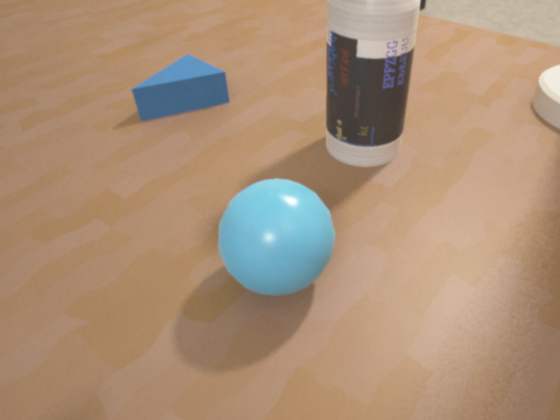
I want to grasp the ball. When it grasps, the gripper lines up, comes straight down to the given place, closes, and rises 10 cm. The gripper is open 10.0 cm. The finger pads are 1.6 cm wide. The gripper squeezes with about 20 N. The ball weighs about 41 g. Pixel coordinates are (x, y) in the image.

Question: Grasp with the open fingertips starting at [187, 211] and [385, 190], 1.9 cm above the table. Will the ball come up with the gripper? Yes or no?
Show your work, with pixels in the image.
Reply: Way in: clear.
The fingers overlap it by 1.7 cm from their tips.
They only catch its edge, so the first finger pushes it aside.
Answer: No
